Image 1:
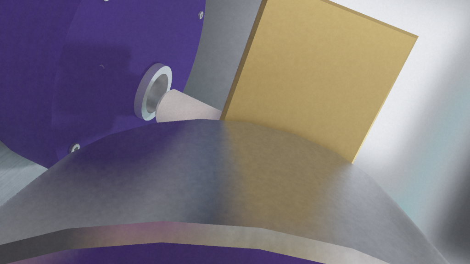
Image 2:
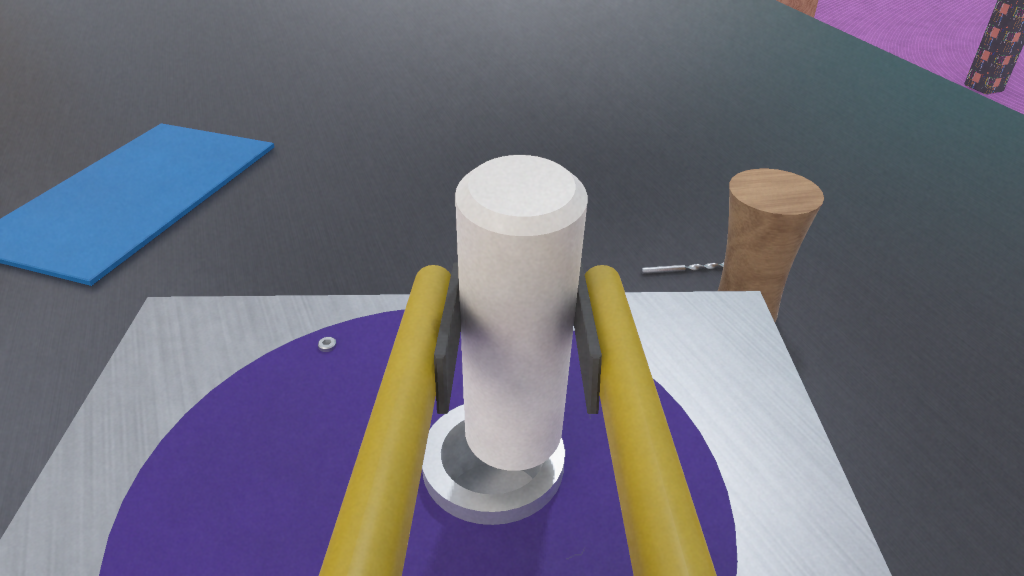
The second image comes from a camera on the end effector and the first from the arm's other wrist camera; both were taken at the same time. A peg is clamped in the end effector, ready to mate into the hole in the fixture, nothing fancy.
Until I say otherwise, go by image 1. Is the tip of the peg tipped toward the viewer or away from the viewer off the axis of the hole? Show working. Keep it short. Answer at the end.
If it were straight, the peg would be seen about 70° from end-on
It's seen about 66° from end-on
Its rear end leans 70 - 66 = 4° toward the viewer, so its tip points away from the viewer
=> away
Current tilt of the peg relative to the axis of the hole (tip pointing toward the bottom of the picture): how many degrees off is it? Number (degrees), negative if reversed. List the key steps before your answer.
Tip at (164,105)
10 mm back along its center line: (180,113)
If it were straight, that would be at (181,112)
The difference has a component of 0.8 px toward the bottom of the picture
At about 1.89 px/mm, that's 0.8 / 1.89 = 0.4 mm
Its rear end leans asin(0.4 / 10) = 2° that way, so its tip points toward the top of the picture
=> -2
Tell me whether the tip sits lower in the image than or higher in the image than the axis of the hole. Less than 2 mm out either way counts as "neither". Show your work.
Tip at (164,105), hole at (157,93)
Gap along the axis ≈ 5.4 mm
Pushed straight in, it lands at (155,101)
Its miss has a component of 7.9 px toward the bottom of the picture
Scale that way ≈ 1.87 px/mm
Offset = 7.9 / 1.87 = 4.2 mm
=> lower
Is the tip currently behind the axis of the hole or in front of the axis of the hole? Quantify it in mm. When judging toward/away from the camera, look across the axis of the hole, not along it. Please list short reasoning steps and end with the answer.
Image 1: tip at (164,105), hole at (157,93)
Image 2: tip at (513,434), hole at (492,451)
Let g be the gap along the axis, d the offset away from image 1's camera, and s the offset downward in image 1
s ≈ 4.2 mm
In image 1 it looks 5.5 mm out along the axis: 0.93 g + 0.37 d = 5.5
In image 2 it looks 3.2 mm out along the axis: 0.64 g + 0.72 d - 0.26 s = 3.2
Solving: g = 5.5 mm, d = 1.1 mm
=> 1.1 mm behind
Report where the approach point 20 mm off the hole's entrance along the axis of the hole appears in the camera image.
(191,108)
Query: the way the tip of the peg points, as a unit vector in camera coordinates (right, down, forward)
[-0.88, -0.43, 0.19]
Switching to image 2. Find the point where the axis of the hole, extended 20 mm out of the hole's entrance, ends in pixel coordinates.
(491,385)
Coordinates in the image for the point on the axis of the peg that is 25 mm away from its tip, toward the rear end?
(516,355)
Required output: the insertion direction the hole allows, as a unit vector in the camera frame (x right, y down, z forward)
[-0.01, 0.78, 0.62]
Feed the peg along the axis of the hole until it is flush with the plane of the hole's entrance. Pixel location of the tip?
(513,451)
